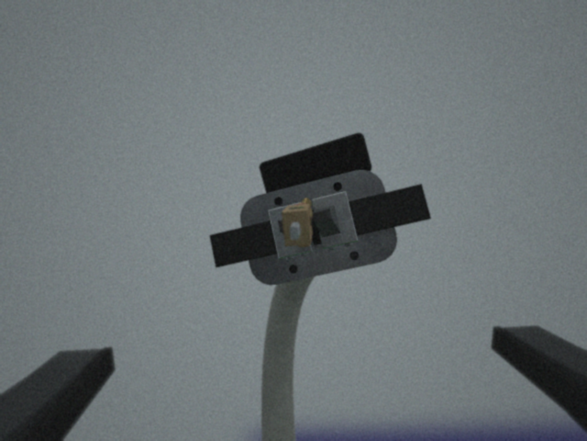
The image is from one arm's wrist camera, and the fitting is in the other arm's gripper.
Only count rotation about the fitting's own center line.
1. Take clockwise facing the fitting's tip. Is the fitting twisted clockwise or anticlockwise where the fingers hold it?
Clockwise

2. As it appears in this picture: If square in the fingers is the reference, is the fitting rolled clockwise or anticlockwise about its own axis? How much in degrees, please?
8.9 deg clockwise
